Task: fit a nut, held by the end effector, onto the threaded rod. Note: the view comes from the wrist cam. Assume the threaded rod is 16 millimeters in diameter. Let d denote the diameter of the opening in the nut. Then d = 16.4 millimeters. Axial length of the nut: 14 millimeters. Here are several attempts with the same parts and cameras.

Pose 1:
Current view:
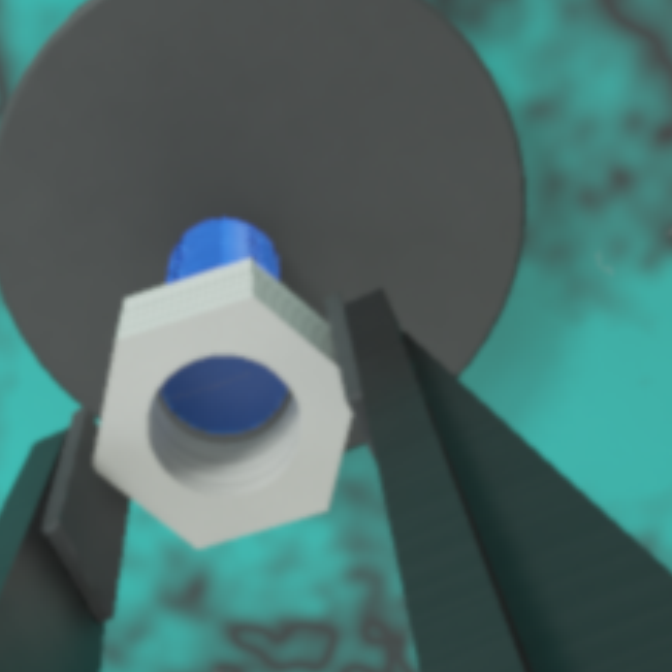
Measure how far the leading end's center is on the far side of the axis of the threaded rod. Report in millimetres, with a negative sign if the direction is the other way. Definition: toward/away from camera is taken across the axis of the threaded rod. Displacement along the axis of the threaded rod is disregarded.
0.0
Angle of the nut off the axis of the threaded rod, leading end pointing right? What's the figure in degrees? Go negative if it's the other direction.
0
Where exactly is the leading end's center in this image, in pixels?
[224, 378]

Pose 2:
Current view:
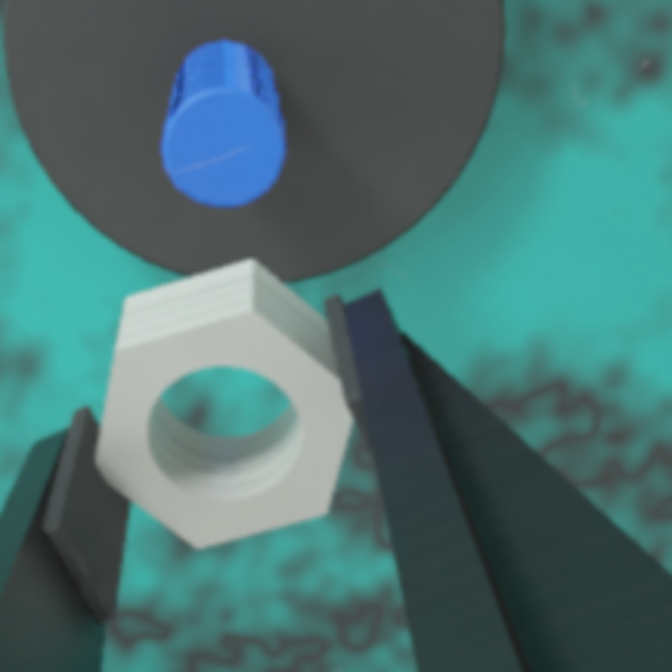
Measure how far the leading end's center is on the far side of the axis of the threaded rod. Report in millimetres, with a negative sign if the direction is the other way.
20.7
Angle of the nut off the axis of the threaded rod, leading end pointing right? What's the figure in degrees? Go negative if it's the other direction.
1
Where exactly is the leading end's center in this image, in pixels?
[226, 375]
